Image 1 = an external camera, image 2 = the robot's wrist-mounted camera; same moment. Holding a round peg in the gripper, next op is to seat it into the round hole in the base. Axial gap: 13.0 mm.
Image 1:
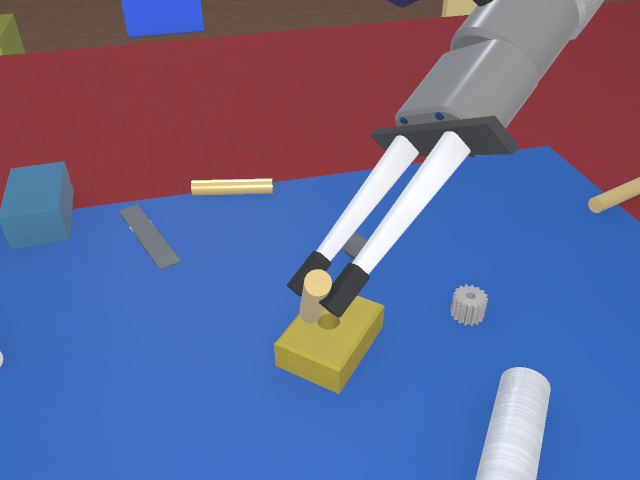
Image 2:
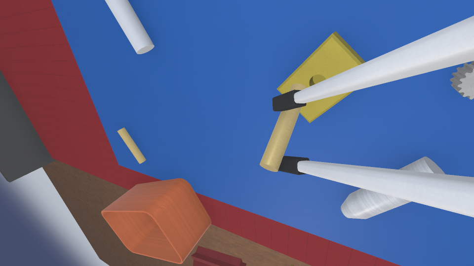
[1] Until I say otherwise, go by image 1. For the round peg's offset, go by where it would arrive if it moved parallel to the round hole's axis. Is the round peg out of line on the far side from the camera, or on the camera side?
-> On the camera side, 5 mm.

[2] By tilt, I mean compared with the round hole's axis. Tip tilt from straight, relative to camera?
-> 34° away from the camera.
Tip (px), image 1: [310, 311]
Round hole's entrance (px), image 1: [328, 321]
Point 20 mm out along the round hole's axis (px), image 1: [328, 297]
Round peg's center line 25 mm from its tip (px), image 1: [312, 302]
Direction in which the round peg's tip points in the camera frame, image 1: [-0.07, 0.32, 0.95]
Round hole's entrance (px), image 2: [317, 82]
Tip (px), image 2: [299, 89]
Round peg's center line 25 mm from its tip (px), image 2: [289, 114]
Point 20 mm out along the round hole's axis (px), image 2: [313, 89]
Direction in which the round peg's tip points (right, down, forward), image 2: [0.40, -0.85, 0.34]
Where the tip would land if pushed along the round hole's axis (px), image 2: [303, 84]
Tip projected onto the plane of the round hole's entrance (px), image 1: [310, 327]

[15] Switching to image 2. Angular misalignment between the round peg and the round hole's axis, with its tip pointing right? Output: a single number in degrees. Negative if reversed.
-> +1

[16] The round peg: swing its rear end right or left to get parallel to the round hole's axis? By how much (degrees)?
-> 1° right
